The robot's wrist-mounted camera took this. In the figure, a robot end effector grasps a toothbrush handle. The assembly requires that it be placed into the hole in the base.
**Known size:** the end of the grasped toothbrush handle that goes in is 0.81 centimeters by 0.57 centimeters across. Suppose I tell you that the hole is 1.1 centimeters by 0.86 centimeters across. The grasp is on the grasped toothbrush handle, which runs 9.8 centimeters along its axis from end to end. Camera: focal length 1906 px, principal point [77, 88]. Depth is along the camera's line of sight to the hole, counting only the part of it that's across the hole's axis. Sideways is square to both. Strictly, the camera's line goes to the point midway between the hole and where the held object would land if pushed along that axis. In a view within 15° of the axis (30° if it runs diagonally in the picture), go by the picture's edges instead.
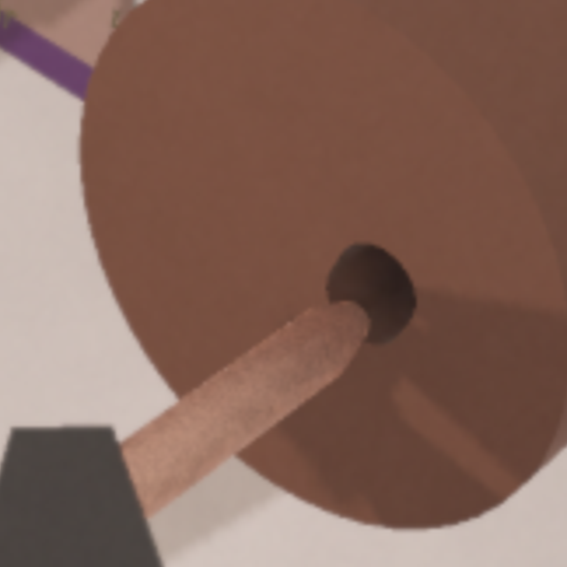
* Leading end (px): [350, 323]
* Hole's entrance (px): [370, 294]
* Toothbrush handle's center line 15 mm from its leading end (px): [241, 402]
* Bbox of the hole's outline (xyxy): [326, 242, 416, 344]
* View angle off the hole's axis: 47°
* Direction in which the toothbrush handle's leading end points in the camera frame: [0.69, -0.36, 0.63]
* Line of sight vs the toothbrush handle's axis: 48°
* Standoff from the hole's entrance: 4.3 mm
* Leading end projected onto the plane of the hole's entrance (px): [379, 302]
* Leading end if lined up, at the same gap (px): [341, 315]
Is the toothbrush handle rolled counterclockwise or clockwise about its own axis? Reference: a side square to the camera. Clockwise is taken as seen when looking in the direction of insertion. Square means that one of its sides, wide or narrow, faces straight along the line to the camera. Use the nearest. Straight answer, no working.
Counterclockwise
